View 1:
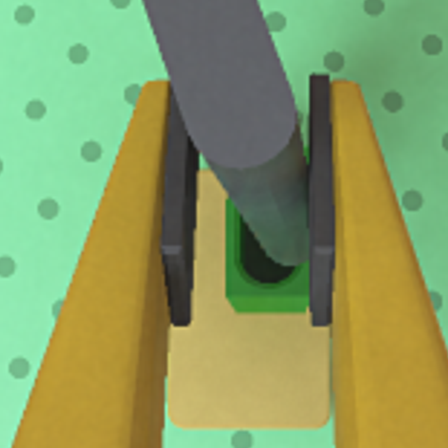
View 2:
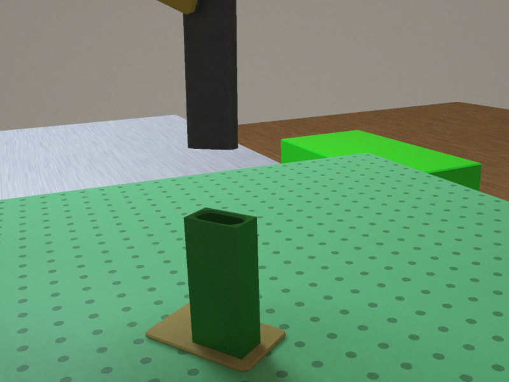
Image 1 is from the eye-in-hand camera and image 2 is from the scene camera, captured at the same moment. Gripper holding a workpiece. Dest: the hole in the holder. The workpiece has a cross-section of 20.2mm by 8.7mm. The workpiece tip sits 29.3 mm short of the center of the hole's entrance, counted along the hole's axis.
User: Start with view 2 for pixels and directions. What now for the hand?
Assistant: Tilt the workpiece's tail end 3° closer to the camera, pivoting on its tip. Turn it 20° clockwise, as seen from its tail end. Move the workpiece 1.5 mm right and 0.8 mm farther from the camera. Then guide it straight in.

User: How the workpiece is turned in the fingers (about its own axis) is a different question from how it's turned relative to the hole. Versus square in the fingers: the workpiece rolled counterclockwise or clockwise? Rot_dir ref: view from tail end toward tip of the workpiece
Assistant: counterclockwise

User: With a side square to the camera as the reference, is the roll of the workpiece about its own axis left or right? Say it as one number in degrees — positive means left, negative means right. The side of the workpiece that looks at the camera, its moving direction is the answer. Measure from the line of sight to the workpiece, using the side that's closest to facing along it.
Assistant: 17
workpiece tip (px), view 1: [278, 201]
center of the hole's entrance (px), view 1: [269, 221]
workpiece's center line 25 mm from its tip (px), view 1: [267, 175]
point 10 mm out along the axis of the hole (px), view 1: [268, 213]
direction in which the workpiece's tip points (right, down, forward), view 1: [0.05, 0.30, 0.95]
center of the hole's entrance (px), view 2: [220, 217]
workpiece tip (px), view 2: [212, 147]
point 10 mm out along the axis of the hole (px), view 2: [219, 193]
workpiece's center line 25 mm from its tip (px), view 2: [211, 82]
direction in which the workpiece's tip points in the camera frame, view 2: [0.00, 0.97, 0.25]
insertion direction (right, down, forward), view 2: [0.03, 0.96, 0.29]
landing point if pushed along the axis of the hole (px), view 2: [216, 218]
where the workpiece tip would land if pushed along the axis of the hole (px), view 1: [278, 225]

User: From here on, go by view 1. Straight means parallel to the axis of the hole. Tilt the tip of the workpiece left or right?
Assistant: Left
